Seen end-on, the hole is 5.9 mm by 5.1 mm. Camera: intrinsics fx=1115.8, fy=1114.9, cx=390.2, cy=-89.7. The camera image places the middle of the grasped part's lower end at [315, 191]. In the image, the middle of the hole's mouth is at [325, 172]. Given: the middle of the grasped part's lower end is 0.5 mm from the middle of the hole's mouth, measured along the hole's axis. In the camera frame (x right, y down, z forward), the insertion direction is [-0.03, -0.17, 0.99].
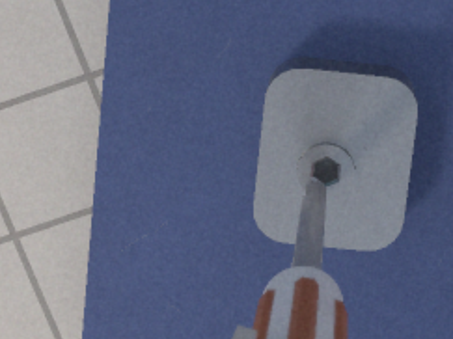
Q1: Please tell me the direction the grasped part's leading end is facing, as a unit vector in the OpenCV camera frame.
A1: [-0.04, -0.01, 1.00]
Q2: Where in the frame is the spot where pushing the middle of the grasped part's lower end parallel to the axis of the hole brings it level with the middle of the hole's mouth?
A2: [315, 190]
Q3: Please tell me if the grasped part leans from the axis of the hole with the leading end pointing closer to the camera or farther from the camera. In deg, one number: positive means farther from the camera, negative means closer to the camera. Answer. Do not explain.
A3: 9
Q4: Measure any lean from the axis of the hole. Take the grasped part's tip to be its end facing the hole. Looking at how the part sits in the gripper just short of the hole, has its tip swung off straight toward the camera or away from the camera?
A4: Its tip has swung 9° away from the camera.
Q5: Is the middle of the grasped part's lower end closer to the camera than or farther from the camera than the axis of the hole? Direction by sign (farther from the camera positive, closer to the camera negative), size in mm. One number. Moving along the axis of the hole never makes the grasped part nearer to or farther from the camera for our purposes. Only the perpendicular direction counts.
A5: 4.3
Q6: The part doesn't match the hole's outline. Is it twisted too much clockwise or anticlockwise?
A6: clockwise
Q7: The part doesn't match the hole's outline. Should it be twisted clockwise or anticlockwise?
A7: anticlockwise
